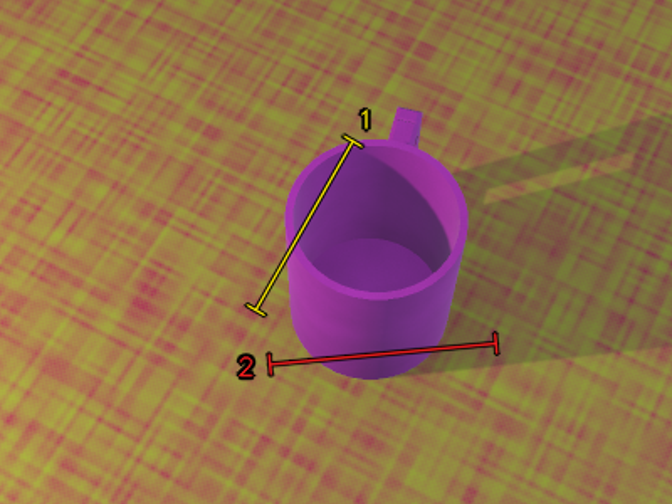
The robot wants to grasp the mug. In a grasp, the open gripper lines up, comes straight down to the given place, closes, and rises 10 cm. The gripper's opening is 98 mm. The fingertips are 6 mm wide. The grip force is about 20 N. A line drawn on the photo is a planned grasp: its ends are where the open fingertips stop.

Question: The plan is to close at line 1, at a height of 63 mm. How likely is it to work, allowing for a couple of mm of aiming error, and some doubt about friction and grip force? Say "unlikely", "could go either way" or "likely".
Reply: unlikely
